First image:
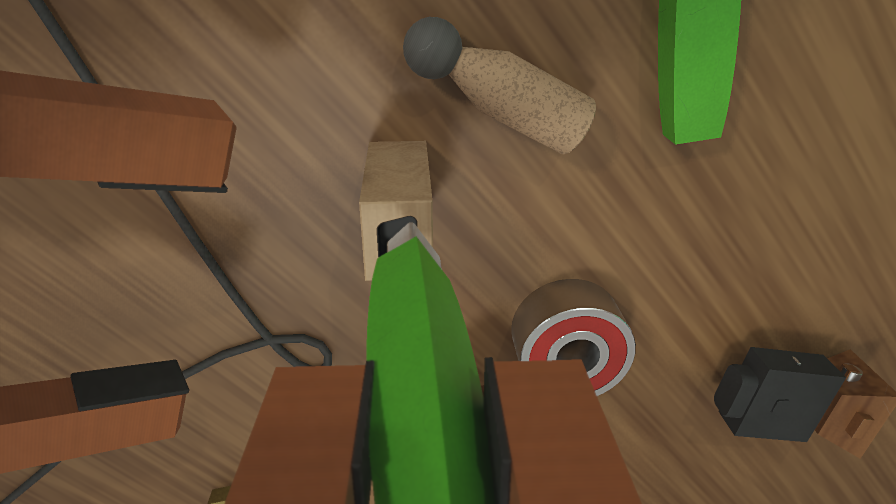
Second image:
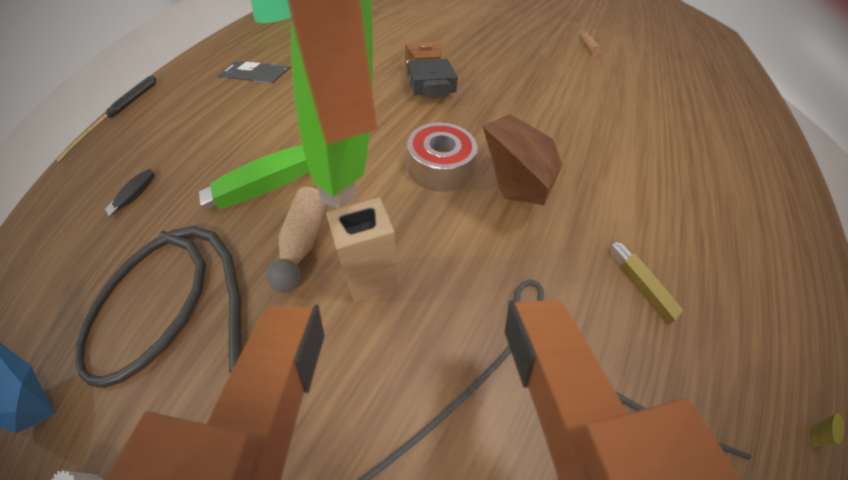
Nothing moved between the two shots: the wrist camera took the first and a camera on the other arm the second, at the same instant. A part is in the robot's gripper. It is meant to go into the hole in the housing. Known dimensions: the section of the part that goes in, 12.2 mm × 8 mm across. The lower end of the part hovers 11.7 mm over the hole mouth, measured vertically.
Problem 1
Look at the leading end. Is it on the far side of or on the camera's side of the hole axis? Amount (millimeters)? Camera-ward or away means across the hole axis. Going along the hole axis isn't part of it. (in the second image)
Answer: Far side, 3.0 mm
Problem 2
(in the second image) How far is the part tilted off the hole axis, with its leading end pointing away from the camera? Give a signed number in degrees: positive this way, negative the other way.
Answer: -3.1
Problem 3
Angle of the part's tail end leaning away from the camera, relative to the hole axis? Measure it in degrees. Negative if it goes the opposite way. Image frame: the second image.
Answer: 3.1
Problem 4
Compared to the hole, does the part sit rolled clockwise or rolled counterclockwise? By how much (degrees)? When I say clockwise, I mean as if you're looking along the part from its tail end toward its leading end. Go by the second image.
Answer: Counterclockwise, 31.0°
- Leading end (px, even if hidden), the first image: (411, 247)
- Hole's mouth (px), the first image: (397, 242)
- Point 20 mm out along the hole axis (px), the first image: (396, 285)
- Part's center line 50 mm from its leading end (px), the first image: (431, 427)
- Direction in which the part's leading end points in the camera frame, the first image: [-0.10, -0.56, 0.82]
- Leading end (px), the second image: (340, 196)
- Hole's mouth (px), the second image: (359, 221)
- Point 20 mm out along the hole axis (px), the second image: (352, 183)
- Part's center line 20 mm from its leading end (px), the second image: (336, 150)
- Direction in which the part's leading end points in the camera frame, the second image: [-0.11, 0.61, 0.79]
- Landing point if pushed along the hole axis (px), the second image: (344, 217)
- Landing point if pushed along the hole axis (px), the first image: (411, 225)
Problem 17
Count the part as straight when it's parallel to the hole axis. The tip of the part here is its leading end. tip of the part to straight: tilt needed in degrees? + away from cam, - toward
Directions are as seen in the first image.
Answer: +5.8°
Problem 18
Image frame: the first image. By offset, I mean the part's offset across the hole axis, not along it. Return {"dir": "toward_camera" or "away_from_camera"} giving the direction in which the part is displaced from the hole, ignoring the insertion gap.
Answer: {"dir": "toward_camera"}
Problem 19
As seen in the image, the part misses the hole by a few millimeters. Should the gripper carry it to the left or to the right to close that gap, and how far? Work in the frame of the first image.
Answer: To the left, 3.2 mm
